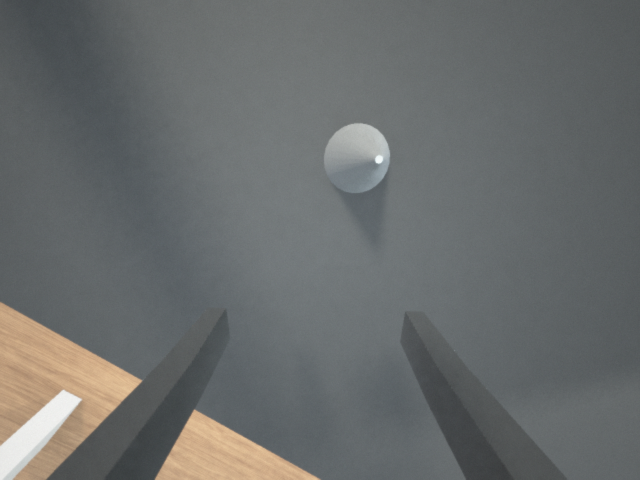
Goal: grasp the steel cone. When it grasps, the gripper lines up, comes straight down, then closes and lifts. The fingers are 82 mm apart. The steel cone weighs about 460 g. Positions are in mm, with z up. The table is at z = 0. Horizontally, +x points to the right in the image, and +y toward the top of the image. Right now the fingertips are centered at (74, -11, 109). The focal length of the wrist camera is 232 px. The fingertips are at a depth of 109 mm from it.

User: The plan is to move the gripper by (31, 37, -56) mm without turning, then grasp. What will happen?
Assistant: The fingers miss it, and close on air.

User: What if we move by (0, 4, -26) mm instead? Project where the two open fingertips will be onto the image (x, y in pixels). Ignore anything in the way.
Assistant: (244, 287) and (388, 290)

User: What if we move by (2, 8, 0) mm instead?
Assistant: (229, 310) and (407, 313)

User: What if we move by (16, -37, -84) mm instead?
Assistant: (289, 293) and (383, 295)

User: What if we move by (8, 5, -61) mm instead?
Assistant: (270, 261) and (385, 263)

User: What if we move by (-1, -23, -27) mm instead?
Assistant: (247, 325) and (381, 327)

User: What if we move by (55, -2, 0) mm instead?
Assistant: (344, 327) and (516, 330)

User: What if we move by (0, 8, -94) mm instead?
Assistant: (268, 241) and (365, 243)

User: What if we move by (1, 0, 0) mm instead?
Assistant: (229, 324) and (404, 327)
